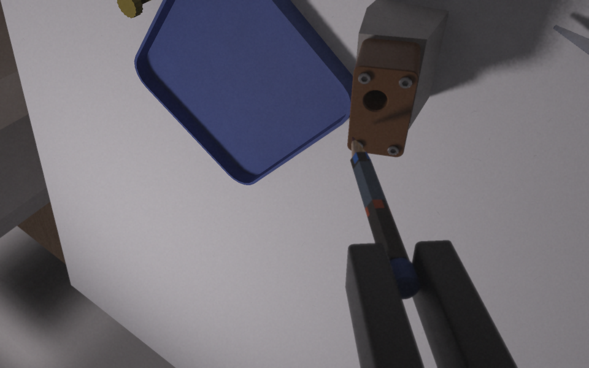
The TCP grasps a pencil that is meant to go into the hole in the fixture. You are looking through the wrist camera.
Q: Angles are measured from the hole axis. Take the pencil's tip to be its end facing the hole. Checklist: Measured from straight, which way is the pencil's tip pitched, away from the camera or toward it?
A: The tip is pitched 12° away from the camera.
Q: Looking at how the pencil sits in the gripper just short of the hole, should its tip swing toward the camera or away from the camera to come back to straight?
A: Its tip should swing 12° toward the camera.
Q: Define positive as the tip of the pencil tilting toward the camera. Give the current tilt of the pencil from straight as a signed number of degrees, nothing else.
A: -12
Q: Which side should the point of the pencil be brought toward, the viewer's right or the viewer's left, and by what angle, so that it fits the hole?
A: The viewer's right, 15°
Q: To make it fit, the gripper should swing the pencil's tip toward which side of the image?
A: Right
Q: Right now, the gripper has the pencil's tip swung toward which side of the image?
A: Left
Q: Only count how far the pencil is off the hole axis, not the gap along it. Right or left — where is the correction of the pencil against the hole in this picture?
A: Right
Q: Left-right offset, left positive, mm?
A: 7 mm
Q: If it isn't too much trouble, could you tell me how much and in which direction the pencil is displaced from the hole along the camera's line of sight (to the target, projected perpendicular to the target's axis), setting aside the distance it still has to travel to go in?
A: 18 mm away from the camera
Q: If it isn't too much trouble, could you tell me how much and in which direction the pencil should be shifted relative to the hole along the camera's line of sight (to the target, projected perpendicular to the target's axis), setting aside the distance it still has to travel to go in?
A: 18 mm toward the camera
